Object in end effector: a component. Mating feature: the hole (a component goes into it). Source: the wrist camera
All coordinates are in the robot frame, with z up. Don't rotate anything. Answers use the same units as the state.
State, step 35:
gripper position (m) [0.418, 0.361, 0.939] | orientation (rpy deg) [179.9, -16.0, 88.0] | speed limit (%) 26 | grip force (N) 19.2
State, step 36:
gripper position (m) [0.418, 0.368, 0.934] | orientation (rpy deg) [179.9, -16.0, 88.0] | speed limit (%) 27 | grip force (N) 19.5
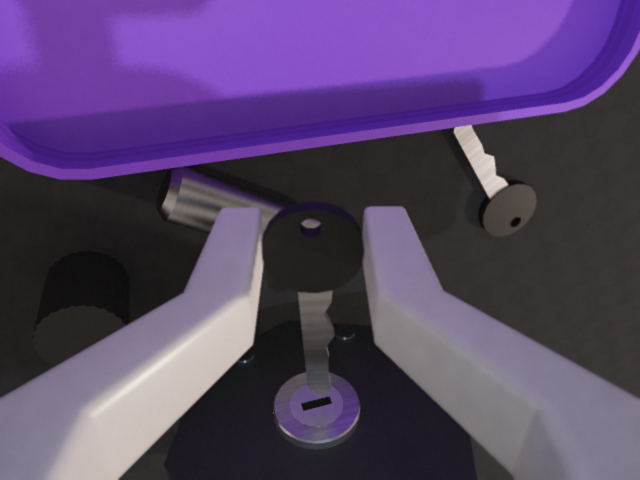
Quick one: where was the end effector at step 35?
[0.418, 0.361, 0.939]
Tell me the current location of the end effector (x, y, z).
[0.418, 0.368, 0.934]
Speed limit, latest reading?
27%
